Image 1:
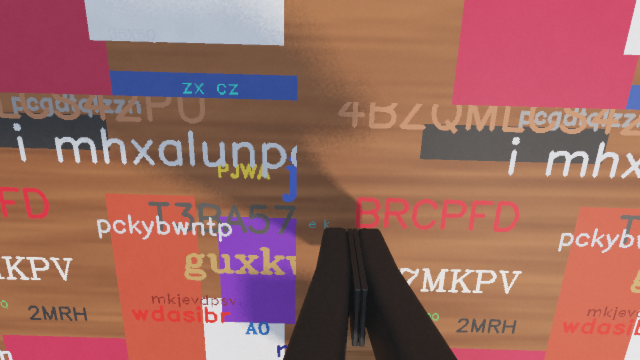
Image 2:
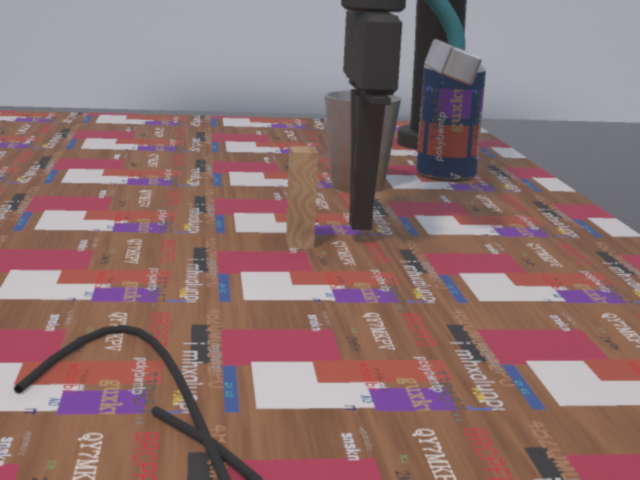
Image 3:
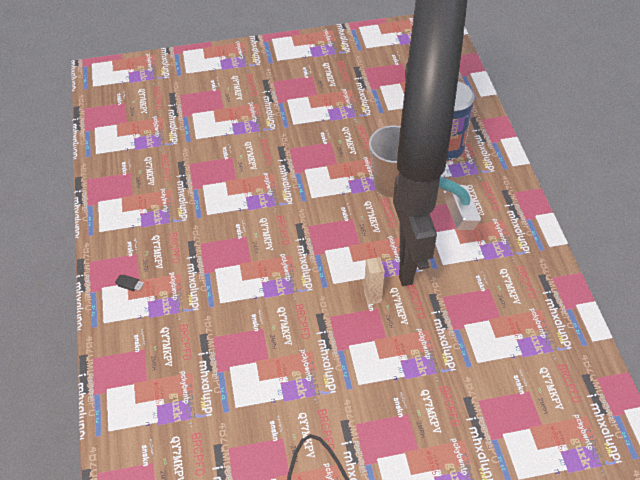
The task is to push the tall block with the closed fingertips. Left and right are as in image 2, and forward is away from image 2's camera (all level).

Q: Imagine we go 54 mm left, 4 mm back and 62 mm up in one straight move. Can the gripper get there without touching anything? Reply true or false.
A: false
